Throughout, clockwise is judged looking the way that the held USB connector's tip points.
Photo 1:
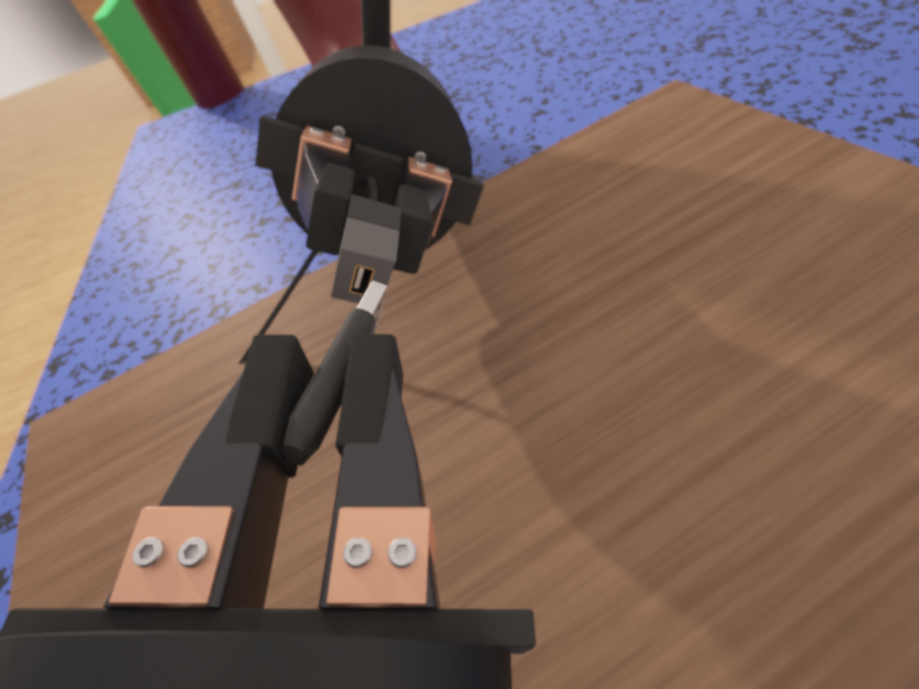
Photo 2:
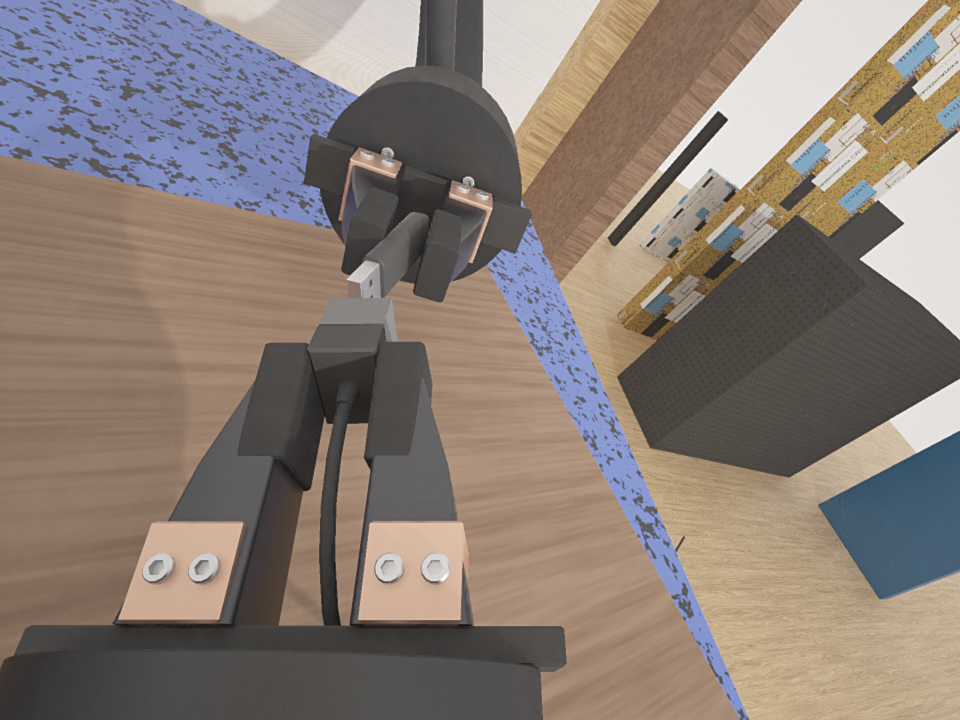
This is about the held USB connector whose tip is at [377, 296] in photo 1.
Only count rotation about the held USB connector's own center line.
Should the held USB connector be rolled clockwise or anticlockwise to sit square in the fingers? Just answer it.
Anticlockwise
